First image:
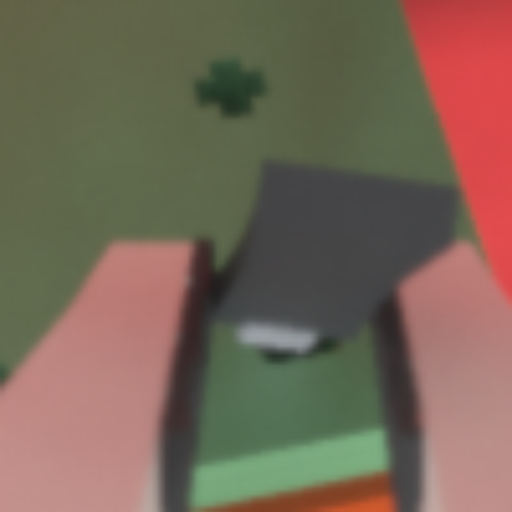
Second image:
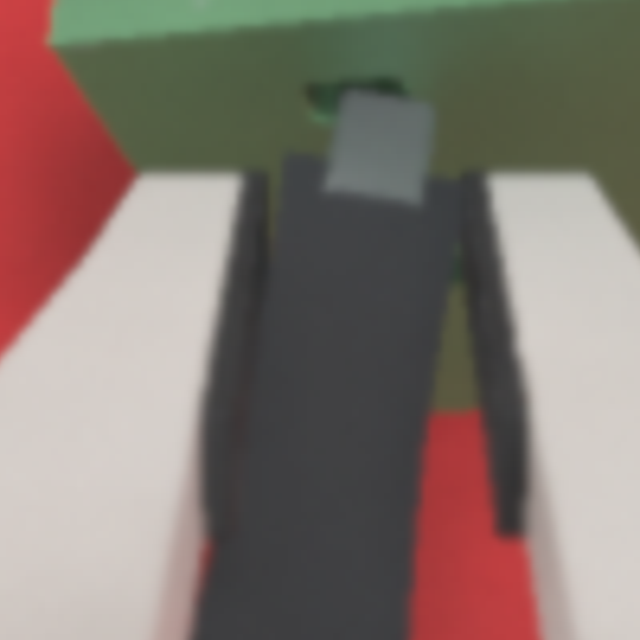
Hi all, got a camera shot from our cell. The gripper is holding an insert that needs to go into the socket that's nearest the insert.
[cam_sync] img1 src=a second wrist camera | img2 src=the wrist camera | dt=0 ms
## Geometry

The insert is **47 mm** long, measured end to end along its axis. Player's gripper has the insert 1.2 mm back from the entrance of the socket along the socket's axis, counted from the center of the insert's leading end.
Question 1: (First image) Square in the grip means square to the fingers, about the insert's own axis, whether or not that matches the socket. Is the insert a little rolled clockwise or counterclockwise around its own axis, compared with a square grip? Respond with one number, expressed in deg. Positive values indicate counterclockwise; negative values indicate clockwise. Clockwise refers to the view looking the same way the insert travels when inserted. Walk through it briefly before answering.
Across its leading end, its midline runs from (237, 315) to (312, 325)
Square in the fingers, that would run from (237, 320) to (313, 321)
So it's rolled about 7° clockwise
Final answer: -7
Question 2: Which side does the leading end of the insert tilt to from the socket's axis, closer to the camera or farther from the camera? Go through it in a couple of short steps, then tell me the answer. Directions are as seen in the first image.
Leading end at (275, 320)
30 mm back along its center line: (321, 255)
If it were straight, that would be at (288, 117)
The difference has a component of 121.1 px closer to the camera
At about 12.24 px/mm, that's 121.1 / 12.24 = 9.9 mm
Its tail end leans asin(9.9 / 30) = 19° that way, so its leading end points farther from the camera
Final answer: Farther
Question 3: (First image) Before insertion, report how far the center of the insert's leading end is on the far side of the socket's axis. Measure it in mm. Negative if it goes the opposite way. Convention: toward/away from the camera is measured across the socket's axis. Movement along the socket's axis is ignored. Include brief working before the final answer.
The first image: leading end at (275, 320), socket at (297, 331)
The second image: leading end at (385, 120), socket at (357, 100)
Let g be the gap along the axis, d the offset away from the first image's camera, and s the offset to the right in the first image
s ≈ -1.9 mm
In the first image it looks 0.7 mm out along the axis: 0.47 g + 0.88 d + 0.01 s = 0.7
In the second image it looks 1.2 mm out along the axis: 0.87 g + 0.49 d - 0.02 s = 1.2
Solving: g = 1.3 mm, d = 0.1 mm
Final answer: 0.1
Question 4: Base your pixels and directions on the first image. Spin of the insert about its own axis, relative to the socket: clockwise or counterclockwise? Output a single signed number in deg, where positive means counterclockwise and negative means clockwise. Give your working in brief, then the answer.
Across its leading end, its midline runs from (237, 315) to (312, 325)
Matched to the socket, that would run from (238, 328) to (312, 313)
So it's rolled about 19° clockwise
Final answer: -19
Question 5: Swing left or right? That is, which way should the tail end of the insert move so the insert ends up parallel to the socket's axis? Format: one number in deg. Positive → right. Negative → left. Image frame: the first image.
-6
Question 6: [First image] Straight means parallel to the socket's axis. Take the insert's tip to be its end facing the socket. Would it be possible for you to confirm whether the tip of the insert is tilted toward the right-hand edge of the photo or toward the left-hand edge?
It is tilted toward the left-hand edge.
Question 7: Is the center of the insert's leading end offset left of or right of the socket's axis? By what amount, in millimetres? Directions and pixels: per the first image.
Left, 1.9 mm
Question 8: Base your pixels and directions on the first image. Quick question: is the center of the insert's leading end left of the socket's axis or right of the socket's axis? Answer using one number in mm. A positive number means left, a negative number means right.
1.9
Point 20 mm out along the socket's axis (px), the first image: (308, 206)
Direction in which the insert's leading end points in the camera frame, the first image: [-0.11, 0.18, 0.98]
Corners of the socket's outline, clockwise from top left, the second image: (299, 87), (398, 78), (413, 114), (317, 122)
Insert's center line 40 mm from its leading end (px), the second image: (305, 609)
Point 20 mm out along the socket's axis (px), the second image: (344, 381)
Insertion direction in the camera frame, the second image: [0.04, -0.89, 0.46]
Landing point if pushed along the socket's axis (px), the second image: (386, 103)
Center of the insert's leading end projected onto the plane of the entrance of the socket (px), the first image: (275, 327)
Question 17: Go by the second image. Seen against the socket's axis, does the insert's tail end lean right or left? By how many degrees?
Left, 5°
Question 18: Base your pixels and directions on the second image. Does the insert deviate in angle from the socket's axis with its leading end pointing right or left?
Right
